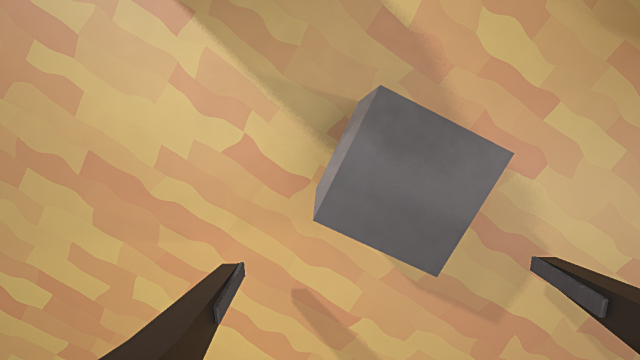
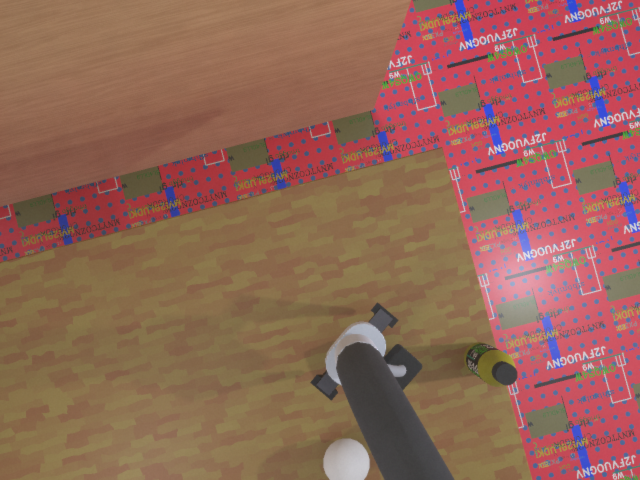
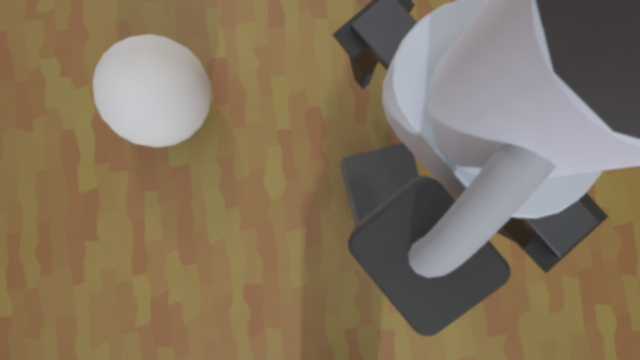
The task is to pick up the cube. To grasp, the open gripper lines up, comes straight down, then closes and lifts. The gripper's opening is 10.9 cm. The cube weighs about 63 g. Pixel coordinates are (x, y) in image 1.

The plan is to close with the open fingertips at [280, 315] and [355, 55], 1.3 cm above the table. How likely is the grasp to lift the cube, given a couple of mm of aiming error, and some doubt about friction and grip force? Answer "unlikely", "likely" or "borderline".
unlikely
